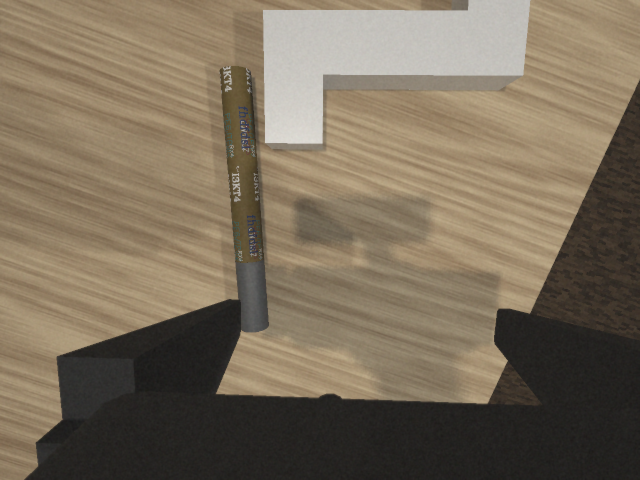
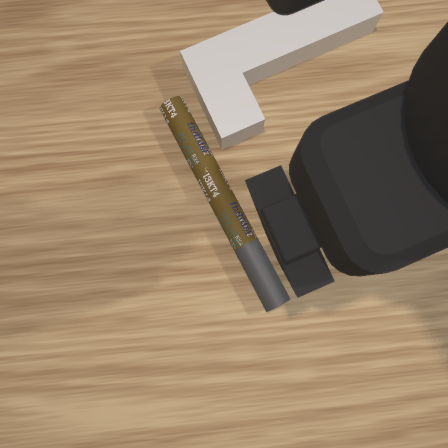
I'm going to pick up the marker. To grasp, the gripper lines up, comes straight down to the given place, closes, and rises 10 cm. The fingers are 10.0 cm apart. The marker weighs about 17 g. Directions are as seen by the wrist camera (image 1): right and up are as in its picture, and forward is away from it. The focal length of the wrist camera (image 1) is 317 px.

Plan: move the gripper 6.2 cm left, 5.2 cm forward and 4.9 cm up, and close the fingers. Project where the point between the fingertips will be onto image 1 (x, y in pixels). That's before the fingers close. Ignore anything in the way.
[243, 209]

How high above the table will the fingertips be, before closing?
0.7 cm

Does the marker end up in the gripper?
Yes.
